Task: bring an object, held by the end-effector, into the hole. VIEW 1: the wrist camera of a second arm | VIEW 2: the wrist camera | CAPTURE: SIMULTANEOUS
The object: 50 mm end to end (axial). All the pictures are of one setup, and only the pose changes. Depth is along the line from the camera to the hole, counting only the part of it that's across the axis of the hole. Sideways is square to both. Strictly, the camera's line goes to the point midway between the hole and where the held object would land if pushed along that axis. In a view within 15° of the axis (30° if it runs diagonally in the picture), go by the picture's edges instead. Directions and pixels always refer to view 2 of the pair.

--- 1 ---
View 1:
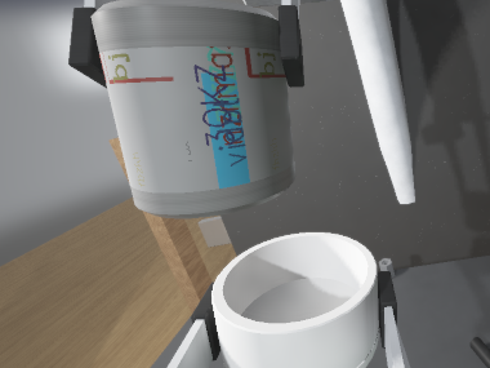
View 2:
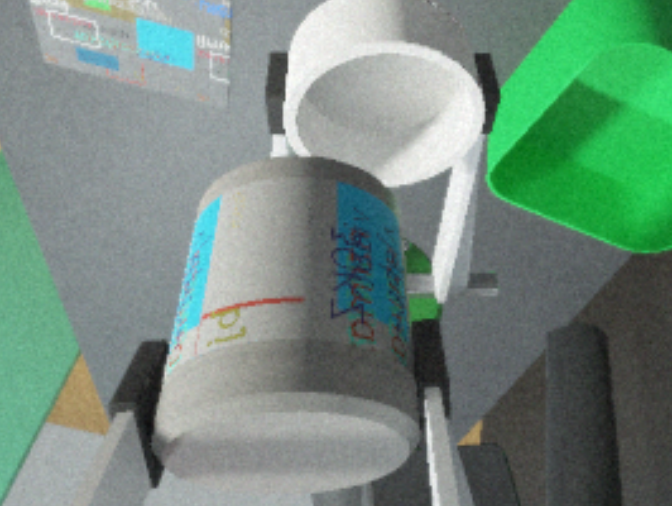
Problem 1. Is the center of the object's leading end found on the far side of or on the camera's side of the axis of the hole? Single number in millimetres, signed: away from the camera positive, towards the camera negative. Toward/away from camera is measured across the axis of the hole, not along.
-0.4
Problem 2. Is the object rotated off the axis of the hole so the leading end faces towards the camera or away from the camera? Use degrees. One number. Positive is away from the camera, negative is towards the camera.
0.0
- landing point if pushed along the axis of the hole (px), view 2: [306, 123]

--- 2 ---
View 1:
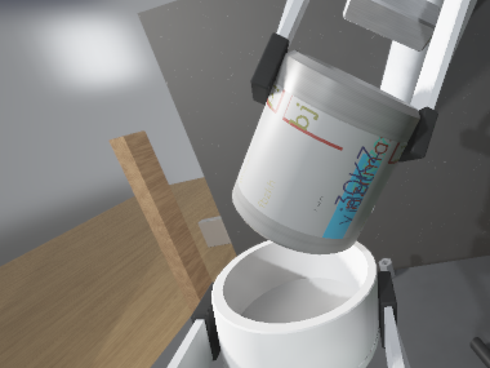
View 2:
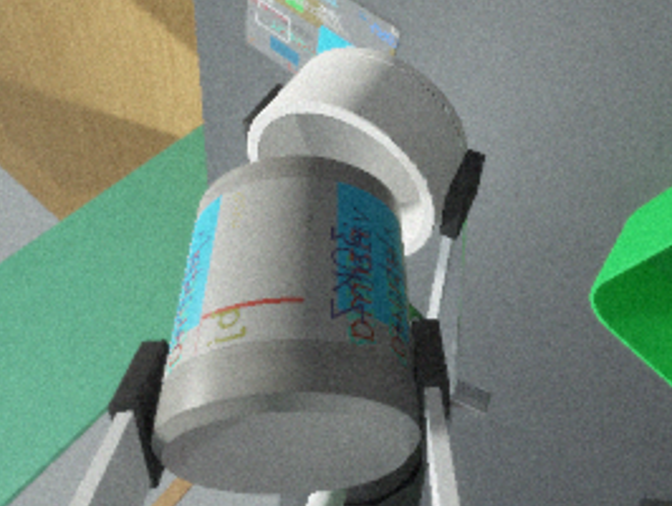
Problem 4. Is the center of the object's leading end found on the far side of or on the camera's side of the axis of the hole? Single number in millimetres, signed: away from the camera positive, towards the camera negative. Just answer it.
-6.6
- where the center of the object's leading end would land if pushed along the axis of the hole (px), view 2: [336, 167]

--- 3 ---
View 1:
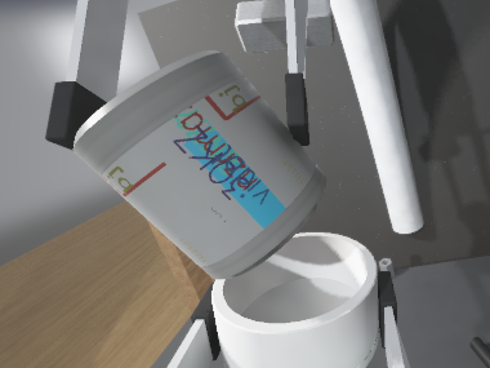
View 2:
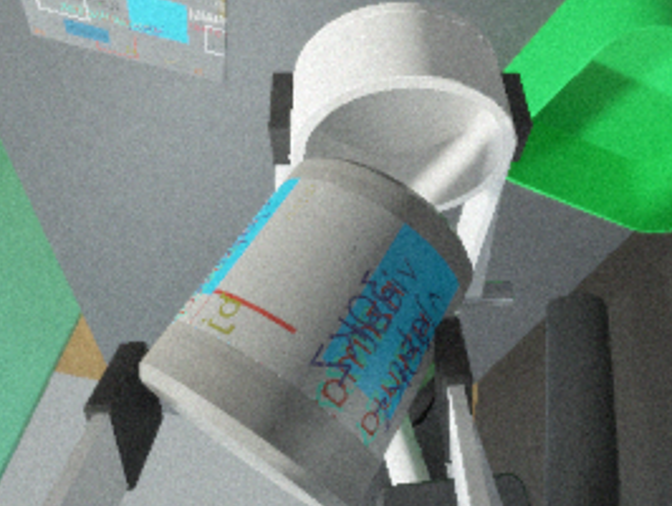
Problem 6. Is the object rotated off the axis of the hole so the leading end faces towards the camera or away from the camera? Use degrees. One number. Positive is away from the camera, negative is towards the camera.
-1.2
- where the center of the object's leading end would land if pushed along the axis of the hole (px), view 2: [378, 158]

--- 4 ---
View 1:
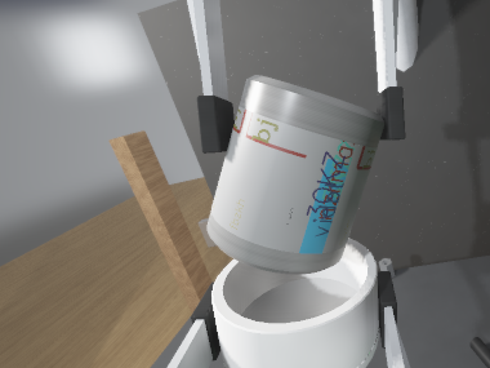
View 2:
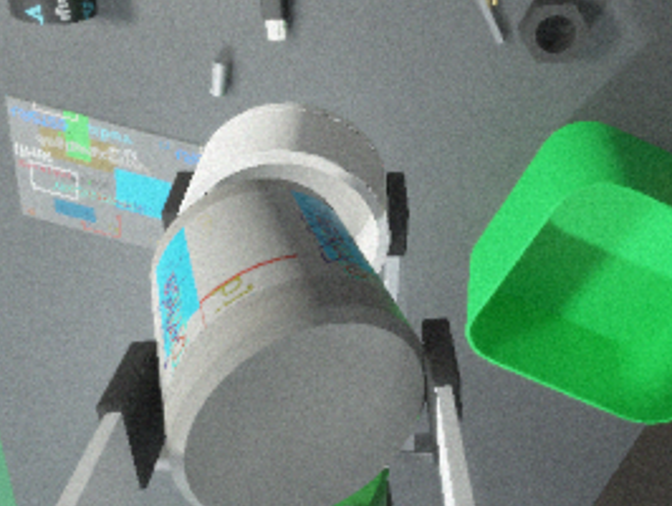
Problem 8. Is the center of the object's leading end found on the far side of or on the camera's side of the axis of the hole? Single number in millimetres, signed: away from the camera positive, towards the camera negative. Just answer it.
-1.3
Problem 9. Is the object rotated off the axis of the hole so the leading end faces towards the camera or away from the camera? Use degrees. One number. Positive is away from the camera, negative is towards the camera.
11.0
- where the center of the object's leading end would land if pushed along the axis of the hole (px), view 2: [258, 233]
